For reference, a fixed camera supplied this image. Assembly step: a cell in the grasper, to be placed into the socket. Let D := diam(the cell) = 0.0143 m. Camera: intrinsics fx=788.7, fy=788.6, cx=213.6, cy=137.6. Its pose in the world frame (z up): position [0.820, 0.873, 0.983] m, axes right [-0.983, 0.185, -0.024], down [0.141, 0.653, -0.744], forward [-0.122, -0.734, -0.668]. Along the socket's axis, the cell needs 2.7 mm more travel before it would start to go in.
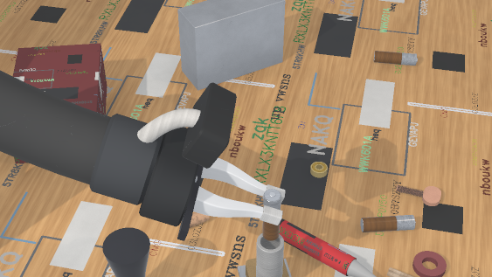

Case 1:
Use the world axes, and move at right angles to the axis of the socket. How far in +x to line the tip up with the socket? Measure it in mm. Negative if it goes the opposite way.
2

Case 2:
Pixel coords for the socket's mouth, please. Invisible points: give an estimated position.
(270, 241)

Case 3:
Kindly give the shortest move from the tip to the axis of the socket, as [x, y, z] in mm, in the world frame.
[1.6, 5.2, 0.0]

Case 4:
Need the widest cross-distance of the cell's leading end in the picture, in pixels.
17

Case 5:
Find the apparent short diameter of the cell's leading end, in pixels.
13

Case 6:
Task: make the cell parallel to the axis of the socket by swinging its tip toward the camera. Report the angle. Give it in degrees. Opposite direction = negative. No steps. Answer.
2

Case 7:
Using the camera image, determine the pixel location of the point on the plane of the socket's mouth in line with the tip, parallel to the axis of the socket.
(270, 236)

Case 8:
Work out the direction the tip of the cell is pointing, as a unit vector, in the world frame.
[-0.01, -0.03, -1.00]

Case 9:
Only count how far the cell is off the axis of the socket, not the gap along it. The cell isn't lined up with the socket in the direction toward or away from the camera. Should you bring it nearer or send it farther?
Nearer

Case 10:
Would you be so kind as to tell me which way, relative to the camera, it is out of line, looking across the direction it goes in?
Away from the camera

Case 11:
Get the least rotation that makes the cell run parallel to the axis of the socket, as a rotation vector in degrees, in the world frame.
[2, 0, 0]

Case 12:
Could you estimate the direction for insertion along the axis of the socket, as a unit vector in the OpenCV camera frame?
[0.02, 0.74, 0.67]

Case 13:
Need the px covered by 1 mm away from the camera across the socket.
0.9

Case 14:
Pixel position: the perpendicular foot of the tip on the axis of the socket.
(270, 239)

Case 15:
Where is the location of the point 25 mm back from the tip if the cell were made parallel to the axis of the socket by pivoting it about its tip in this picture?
(271, 214)

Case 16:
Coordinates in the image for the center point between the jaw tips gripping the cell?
(281, 207)

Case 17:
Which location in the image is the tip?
(270, 234)

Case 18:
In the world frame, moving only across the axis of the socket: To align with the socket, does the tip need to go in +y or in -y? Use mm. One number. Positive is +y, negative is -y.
5

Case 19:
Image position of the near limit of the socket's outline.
(270, 249)
